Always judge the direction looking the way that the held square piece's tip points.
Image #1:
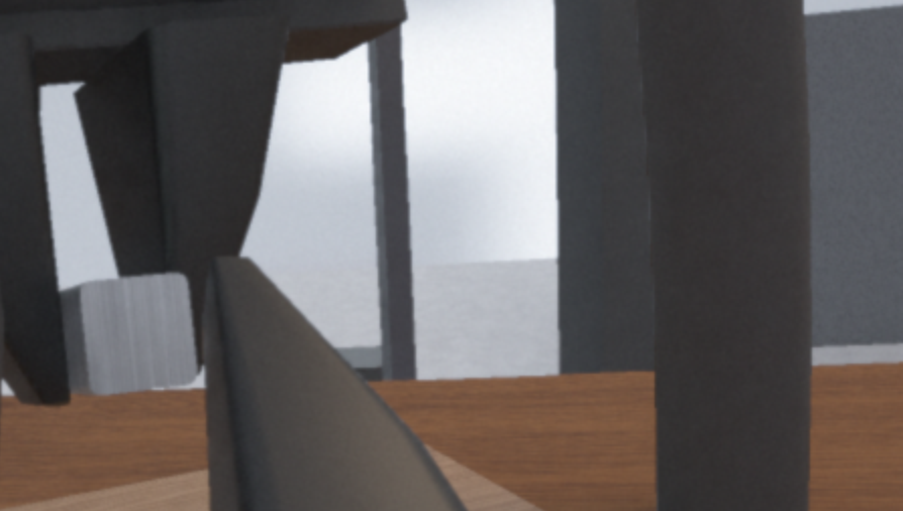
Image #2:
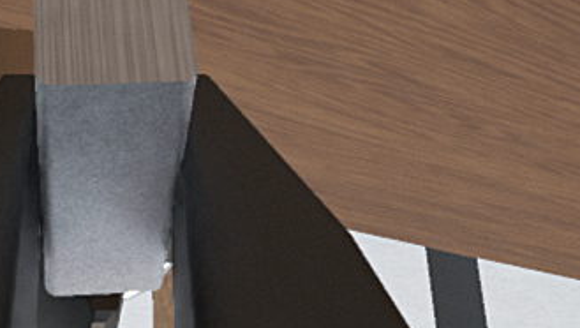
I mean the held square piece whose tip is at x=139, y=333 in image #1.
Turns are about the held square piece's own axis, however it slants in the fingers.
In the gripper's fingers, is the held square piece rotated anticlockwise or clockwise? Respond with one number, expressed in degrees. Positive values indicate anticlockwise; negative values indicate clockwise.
+4.0
